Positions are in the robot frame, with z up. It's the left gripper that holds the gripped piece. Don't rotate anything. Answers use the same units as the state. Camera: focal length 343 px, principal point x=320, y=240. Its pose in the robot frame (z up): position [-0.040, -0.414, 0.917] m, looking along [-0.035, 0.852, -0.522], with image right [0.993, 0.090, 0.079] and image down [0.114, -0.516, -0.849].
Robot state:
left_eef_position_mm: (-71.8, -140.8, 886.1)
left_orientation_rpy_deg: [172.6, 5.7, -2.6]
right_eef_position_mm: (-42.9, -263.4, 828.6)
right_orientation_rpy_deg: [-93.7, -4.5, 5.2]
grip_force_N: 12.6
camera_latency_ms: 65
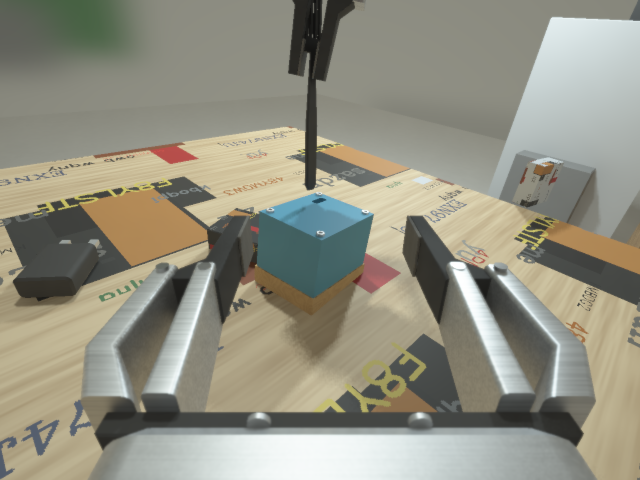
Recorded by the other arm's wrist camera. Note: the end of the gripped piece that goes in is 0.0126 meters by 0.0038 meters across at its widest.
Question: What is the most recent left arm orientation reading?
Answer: [172.6, 5.7, -2.6]
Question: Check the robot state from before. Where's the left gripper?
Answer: (-71.8, -140.8, 886.1)
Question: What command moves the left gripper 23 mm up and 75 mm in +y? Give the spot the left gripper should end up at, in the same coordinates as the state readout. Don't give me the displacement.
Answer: (-71.8, -65.8, 909.1)
